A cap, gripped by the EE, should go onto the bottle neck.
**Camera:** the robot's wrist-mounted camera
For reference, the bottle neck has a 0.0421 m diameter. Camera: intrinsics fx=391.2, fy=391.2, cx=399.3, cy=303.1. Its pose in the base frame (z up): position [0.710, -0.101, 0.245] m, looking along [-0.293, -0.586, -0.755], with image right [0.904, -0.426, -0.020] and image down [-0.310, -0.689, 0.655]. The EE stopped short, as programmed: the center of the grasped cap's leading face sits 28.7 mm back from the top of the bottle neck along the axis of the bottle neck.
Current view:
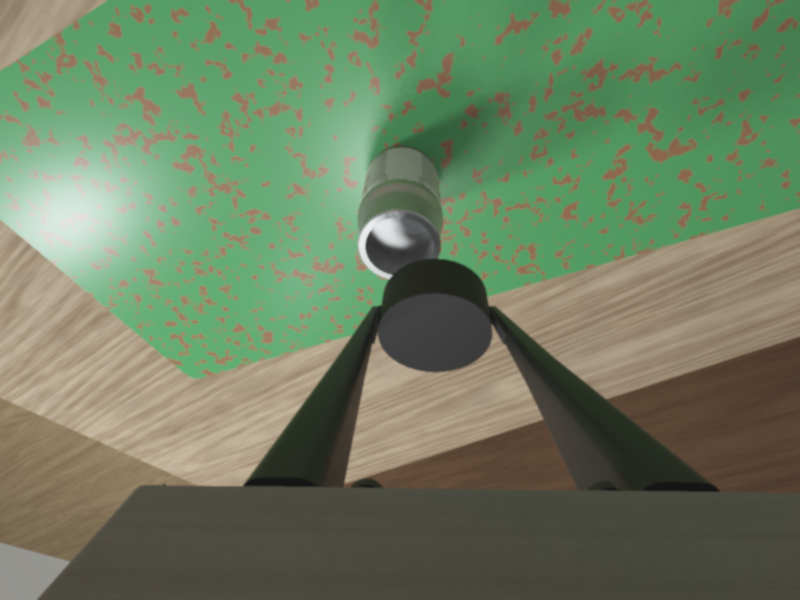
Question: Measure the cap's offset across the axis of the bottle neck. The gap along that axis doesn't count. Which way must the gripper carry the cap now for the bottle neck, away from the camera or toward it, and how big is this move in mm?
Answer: Toward the camera, 10 mm.
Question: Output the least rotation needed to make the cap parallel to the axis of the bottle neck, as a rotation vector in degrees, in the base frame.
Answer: [0, 3, 0]
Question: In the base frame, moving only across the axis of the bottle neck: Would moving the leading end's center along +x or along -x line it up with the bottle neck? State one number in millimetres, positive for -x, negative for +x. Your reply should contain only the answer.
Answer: +11
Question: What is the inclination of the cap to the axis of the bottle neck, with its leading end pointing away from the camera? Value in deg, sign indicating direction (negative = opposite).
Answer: -1.2
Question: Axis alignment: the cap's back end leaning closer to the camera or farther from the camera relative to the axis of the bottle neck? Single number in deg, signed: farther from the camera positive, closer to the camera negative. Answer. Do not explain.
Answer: +1.2
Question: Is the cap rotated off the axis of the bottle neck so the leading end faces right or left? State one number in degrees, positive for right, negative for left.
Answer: +2.7
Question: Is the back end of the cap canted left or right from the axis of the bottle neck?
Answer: Left
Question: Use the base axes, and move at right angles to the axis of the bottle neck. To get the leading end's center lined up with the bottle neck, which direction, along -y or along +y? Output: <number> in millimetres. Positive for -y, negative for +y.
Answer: -16
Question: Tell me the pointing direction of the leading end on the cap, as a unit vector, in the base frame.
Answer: [0.05, 0.00, -1.00]
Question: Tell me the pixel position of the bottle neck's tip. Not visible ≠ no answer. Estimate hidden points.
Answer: [399, 248]
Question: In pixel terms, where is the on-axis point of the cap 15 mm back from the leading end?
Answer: [434, 323]
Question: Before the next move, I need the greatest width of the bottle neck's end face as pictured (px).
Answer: 80
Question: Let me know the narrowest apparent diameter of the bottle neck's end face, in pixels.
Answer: 68
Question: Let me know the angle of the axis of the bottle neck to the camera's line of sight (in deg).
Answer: 32.9
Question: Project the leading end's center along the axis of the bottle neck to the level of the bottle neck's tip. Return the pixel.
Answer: [431, 264]
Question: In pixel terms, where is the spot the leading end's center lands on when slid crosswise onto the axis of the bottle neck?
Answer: [397, 283]
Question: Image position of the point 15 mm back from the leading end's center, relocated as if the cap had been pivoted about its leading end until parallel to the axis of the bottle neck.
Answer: [436, 322]
